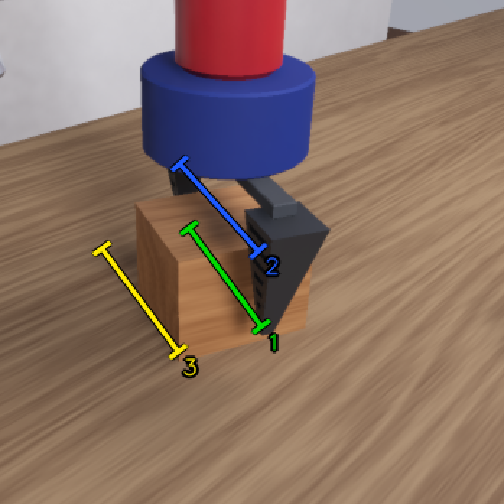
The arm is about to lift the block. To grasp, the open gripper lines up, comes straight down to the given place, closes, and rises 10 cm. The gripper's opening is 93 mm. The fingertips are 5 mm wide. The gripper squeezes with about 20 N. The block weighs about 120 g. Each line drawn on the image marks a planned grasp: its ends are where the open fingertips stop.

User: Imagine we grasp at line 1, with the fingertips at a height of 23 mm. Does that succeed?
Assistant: Yes.
